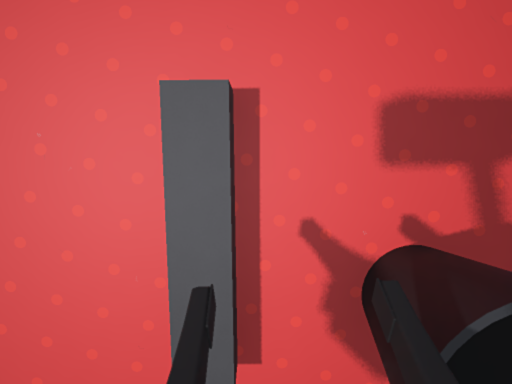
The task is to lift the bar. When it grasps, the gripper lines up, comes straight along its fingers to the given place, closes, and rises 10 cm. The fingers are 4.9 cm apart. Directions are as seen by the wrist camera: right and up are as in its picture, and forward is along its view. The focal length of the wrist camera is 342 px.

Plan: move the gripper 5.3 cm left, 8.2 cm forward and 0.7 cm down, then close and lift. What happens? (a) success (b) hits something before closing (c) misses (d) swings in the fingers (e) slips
b

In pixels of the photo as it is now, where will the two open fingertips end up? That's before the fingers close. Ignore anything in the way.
(136, 262) and (225, 259)

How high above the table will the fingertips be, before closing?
1.1 cm

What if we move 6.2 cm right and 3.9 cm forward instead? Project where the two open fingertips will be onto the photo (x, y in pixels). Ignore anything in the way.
(373, 267) and (489, 263)

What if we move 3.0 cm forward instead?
(223, 272) and (347, 268)

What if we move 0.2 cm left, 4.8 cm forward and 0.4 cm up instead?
(222, 254) and (331, 250)

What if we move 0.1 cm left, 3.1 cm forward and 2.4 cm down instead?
(220, 331) and (343, 327)

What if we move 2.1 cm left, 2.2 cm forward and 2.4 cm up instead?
(165, 214) and (296, 209)

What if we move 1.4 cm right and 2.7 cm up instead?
(261, 208) and (420, 203)

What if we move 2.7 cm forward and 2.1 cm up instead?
(224, 219) and (351, 214)
